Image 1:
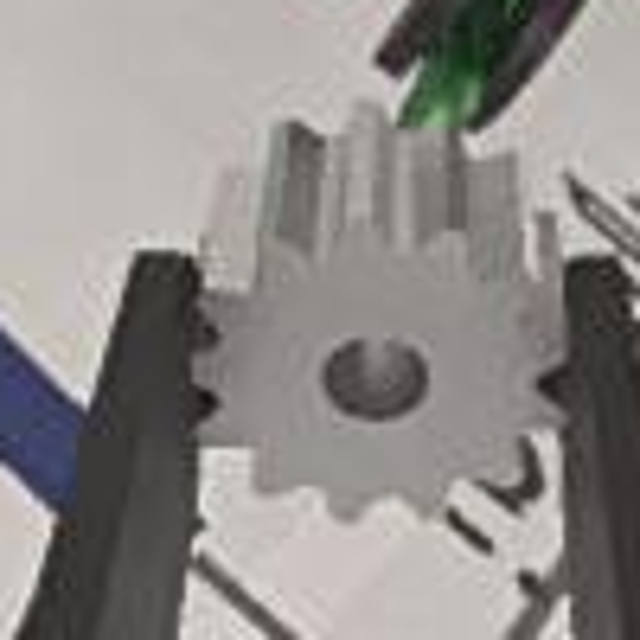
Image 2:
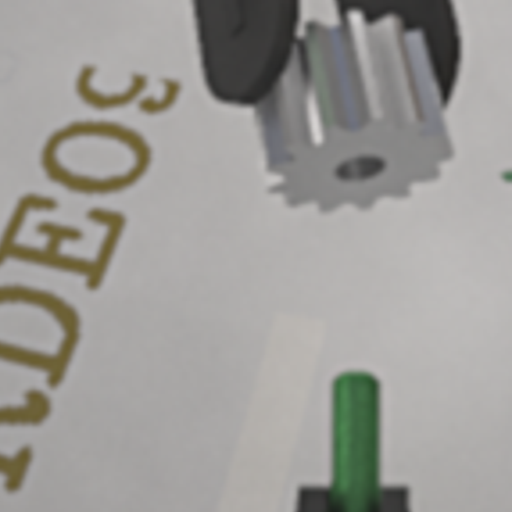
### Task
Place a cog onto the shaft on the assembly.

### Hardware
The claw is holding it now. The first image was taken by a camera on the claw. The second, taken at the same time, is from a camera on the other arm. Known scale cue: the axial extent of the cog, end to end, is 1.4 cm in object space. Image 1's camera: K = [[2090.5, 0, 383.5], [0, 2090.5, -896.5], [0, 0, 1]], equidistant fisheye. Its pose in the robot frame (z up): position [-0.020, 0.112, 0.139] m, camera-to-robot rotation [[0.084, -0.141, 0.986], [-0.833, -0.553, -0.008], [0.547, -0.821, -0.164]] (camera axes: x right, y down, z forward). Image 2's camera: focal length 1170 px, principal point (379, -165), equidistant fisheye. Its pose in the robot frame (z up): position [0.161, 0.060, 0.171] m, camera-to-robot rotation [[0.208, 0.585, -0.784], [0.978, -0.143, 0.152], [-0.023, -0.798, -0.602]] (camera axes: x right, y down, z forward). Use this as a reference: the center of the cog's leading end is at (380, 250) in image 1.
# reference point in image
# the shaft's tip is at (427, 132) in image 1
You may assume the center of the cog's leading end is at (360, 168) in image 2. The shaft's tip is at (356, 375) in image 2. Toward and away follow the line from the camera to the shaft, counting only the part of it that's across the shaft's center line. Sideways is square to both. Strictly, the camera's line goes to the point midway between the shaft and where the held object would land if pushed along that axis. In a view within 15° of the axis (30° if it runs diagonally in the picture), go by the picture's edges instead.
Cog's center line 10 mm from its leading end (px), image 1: (376, 339)
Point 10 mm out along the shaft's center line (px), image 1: (405, 185)
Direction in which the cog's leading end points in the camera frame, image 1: [0.02, 0.00, 1.00]
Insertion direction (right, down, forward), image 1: [0.17, 0.11, 0.98]
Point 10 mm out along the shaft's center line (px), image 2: (357, 289)
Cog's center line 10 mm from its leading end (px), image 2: (345, 95)
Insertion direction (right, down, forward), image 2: [0.00, 0.72, -0.69]
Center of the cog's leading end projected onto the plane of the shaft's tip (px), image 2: (358, 370)
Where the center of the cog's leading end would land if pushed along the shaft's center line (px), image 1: (438, 114)
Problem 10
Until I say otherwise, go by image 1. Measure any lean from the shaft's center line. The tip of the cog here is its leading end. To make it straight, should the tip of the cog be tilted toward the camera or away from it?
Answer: The tip should be tilted 3° away from the camera.
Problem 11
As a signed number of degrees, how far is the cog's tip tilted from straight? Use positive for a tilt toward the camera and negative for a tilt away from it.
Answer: +3°
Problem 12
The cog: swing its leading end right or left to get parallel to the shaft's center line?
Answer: Right
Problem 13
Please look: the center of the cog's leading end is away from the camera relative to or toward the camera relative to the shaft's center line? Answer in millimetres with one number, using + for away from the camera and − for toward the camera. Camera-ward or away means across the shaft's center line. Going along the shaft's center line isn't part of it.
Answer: -1.7
